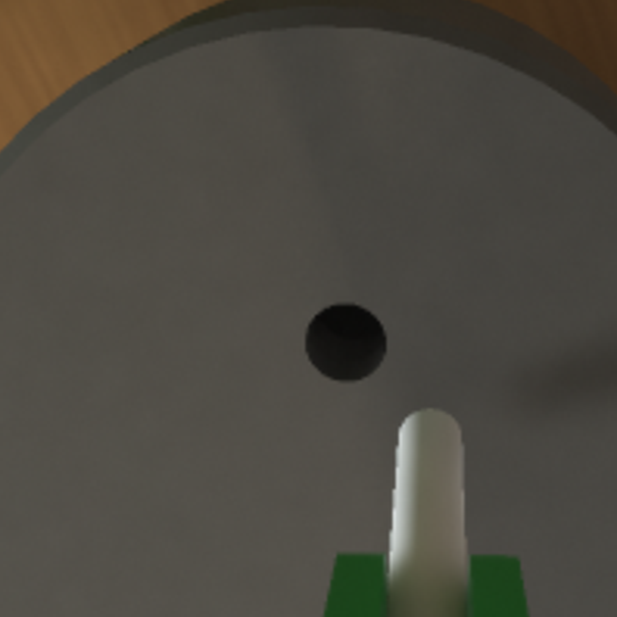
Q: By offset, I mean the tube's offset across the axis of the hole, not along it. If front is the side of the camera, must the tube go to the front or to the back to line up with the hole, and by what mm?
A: To the front, 7.4 mm.

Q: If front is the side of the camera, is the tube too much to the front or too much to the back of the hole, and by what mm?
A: Too much to the back, 7.4 mm.

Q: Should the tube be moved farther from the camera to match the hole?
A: No

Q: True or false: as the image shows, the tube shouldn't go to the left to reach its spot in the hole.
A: False

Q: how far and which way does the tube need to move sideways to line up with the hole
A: 9.7 mm left

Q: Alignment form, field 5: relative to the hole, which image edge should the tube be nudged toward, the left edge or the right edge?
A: Left edge
